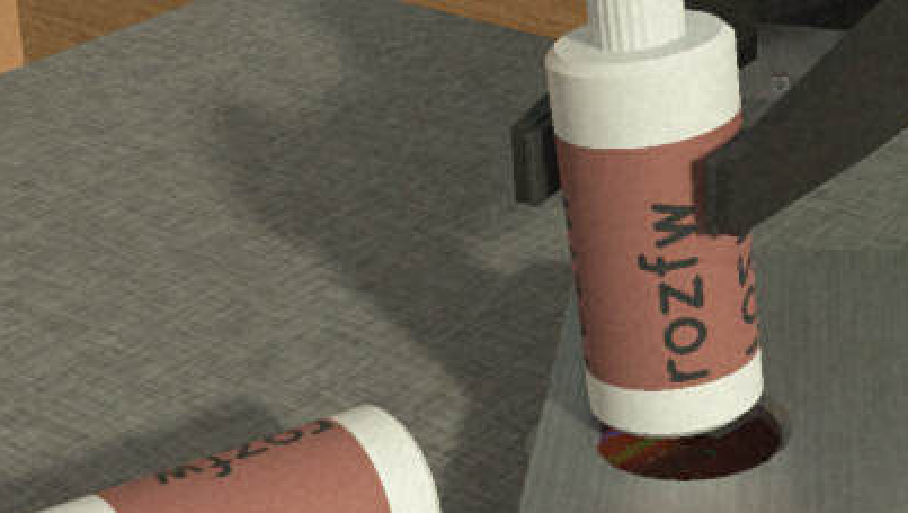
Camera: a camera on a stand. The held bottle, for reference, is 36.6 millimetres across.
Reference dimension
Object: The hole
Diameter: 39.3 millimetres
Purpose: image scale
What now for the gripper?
Swing the held bottle's back end 4° right and 2° toward the camera, pivoting on its leading end. Move the held bottle 2 mm right and 6 mm toward the camera. Then slide it straight in.
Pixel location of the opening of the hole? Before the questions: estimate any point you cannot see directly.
(688, 428)
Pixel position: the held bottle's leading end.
(676, 401)
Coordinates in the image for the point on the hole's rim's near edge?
(689, 475)
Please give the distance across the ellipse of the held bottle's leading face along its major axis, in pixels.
154 px
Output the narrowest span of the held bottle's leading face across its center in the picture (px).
69 px
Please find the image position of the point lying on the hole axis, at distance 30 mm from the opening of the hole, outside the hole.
(685, 300)
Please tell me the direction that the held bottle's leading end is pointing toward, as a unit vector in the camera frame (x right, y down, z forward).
[0.17, 0.85, 0.49]
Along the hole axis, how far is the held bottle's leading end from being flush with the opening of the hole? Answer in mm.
3 mm
